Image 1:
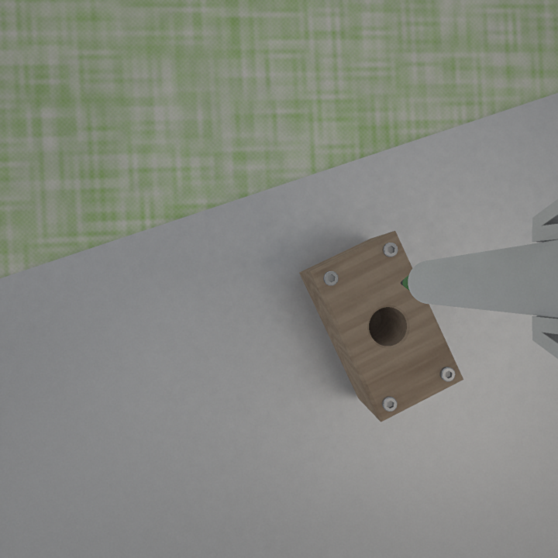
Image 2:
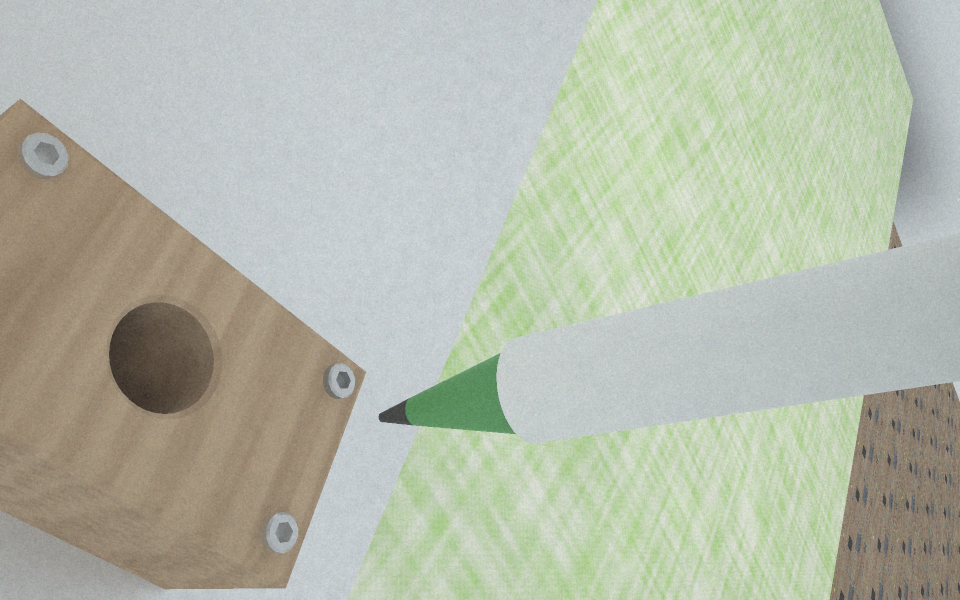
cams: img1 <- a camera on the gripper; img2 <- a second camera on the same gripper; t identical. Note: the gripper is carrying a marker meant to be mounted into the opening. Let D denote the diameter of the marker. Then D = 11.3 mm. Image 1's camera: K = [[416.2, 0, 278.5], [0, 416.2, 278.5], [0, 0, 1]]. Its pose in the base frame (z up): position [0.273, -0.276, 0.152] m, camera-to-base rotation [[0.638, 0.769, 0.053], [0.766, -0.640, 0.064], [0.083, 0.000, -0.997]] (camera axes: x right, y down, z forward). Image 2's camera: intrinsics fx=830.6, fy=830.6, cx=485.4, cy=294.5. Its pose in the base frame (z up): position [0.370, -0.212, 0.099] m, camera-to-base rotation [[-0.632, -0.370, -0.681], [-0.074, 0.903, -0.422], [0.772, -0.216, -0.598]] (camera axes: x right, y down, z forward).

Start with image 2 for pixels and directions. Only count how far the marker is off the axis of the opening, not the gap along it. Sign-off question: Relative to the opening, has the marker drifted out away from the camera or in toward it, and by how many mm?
Out away from the camera, 10.2 mm

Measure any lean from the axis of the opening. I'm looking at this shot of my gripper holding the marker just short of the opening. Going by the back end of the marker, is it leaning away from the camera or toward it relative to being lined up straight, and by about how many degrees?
Away from the camera, 3°

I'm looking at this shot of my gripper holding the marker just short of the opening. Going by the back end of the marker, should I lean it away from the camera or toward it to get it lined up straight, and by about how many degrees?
Toward the camera, 3°

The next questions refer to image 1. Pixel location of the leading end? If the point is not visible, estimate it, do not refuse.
[402, 282]

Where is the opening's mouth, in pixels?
[388, 326]

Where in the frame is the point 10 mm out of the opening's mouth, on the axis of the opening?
[398, 330]

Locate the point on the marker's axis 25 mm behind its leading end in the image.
[435, 282]

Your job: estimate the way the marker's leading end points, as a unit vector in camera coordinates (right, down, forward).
[-0.04, 0.02, 1.00]

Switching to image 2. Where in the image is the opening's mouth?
[167, 356]

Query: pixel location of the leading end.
[381, 417]

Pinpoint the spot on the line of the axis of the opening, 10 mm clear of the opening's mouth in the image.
[212, 342]

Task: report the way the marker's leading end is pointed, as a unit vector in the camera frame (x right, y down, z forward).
[-0.80, 0.22, 0.56]

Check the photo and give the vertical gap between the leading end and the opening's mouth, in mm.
24.7

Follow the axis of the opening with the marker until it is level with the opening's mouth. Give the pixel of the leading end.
[256, 440]

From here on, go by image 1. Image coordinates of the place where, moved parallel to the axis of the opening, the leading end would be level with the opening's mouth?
[376, 282]

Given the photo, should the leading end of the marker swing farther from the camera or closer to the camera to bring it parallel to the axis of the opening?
Closer

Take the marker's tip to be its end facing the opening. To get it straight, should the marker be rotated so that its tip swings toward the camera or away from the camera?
Toward the camera
